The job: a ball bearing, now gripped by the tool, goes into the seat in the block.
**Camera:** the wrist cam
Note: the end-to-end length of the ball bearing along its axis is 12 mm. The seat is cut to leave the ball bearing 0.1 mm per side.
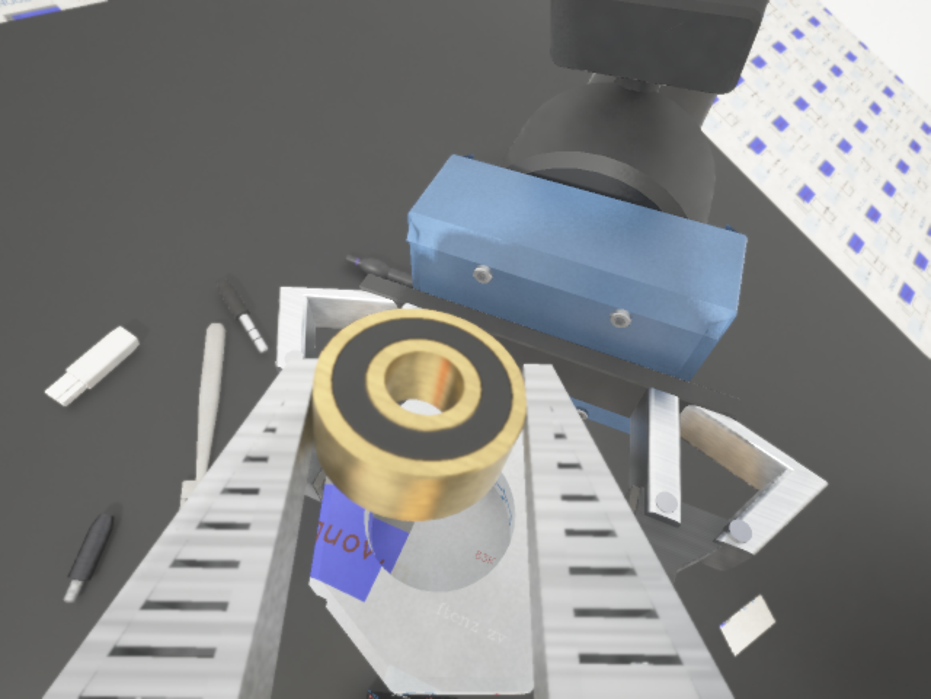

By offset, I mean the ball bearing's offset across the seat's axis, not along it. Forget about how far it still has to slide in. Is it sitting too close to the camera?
No
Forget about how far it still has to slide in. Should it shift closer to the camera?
Yes
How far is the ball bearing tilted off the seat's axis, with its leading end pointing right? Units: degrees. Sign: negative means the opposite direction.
-11
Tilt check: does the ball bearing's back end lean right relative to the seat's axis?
Yes
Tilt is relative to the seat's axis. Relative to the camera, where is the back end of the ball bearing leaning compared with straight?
Away from the camera
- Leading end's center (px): [413, 429]
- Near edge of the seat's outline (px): [448, 591]
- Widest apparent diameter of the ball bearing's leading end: 195 px
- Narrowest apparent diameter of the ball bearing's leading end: 162 px
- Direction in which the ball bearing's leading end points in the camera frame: [-0.20, 0.67, 0.71]
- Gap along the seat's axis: 31.2 mm
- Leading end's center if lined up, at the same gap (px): [437, 446]
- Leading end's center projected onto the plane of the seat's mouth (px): [422, 496]
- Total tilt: 13 degrees
